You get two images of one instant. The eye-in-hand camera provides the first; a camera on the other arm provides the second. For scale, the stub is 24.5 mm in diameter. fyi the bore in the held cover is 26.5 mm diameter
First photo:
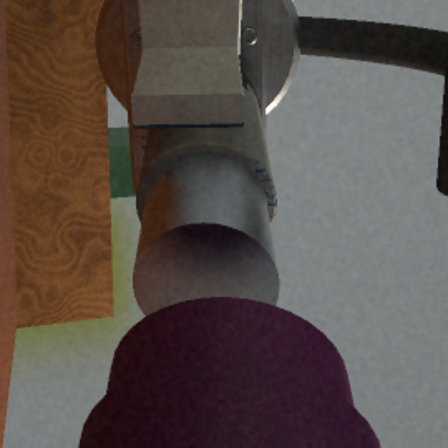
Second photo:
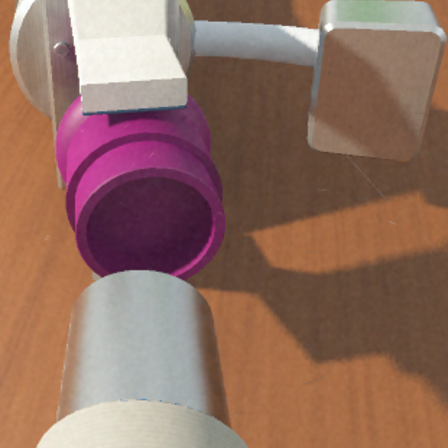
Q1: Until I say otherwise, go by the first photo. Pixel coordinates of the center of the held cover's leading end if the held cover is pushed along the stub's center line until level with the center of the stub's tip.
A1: (223, 275)
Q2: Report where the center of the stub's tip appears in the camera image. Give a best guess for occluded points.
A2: (205, 285)
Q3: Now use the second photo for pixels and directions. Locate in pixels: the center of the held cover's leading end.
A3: (150, 232)
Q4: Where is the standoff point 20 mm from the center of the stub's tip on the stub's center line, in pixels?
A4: (140, 244)
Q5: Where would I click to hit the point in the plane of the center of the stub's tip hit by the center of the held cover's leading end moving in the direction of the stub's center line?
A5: (153, 311)
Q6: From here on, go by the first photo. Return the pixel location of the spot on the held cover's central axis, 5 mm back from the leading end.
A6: (227, 419)
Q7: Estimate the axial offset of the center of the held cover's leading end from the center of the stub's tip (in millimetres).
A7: 20.4
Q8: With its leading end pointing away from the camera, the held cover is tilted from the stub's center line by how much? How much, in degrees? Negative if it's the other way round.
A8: -6
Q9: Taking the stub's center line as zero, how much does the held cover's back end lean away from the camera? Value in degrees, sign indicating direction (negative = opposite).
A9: 6
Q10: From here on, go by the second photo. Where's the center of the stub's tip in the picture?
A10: (141, 324)
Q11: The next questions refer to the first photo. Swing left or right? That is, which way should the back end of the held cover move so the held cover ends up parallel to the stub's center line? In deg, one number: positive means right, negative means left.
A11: 1
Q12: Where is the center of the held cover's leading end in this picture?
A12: (227, 381)
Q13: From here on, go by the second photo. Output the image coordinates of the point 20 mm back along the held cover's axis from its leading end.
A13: (139, 179)
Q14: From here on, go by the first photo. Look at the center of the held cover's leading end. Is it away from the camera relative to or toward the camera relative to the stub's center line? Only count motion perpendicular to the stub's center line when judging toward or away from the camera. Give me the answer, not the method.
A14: toward
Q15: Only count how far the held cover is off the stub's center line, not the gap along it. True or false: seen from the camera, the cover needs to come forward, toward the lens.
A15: False
